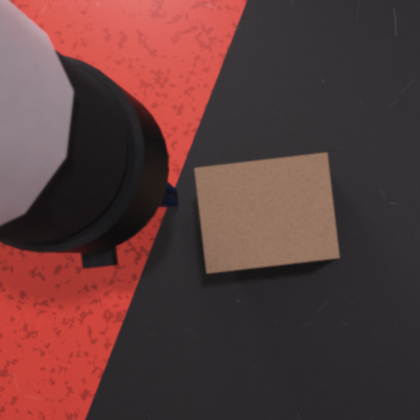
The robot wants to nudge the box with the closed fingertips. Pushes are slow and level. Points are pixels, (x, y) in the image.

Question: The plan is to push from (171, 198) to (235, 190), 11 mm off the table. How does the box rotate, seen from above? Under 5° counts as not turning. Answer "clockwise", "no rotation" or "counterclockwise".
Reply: clockwise
